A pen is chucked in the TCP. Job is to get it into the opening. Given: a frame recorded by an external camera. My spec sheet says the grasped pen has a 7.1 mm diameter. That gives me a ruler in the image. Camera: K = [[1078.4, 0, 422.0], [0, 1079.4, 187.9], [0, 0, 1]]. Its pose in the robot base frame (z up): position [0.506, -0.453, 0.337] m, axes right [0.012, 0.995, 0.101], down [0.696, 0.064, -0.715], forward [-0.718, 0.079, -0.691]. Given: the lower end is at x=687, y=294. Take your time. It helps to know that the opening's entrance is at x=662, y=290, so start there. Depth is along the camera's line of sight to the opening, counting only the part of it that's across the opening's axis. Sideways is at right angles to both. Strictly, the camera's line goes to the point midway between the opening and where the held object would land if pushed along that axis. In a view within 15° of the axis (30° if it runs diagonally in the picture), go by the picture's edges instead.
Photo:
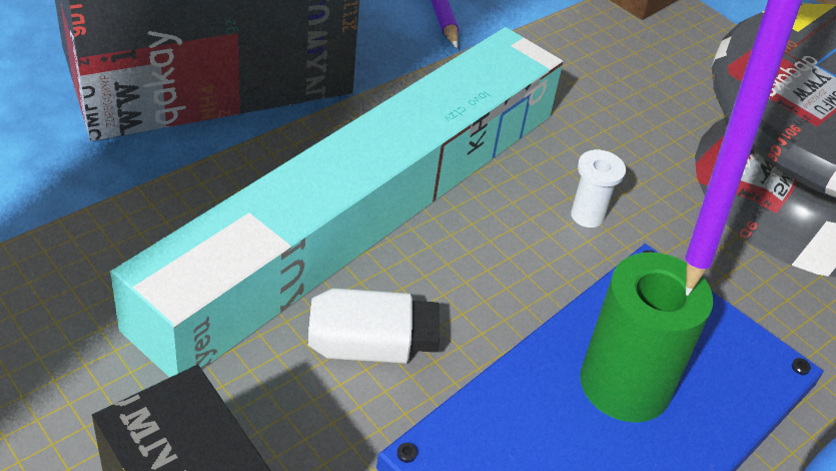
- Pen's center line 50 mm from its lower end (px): x=740, y=133
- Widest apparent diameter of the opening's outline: 52 px
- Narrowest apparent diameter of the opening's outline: 36 px
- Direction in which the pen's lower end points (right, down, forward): [-0.13, 0.84, 0.53]
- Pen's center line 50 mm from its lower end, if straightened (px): x=744, y=157
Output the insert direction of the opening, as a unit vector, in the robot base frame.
[0.00, 0.00, -1.00]
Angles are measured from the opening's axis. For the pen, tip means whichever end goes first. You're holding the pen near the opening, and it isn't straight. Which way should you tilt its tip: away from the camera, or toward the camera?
away
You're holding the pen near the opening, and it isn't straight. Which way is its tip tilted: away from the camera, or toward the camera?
toward
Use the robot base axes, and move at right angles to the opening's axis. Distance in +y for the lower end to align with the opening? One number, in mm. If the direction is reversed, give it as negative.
-7
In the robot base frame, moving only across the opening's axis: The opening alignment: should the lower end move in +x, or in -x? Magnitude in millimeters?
-x, 1 mm
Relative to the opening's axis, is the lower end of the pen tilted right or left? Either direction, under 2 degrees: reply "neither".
Right
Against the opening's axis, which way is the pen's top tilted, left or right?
Left
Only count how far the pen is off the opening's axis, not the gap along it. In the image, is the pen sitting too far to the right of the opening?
Yes
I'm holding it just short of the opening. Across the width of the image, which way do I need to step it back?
To the left.
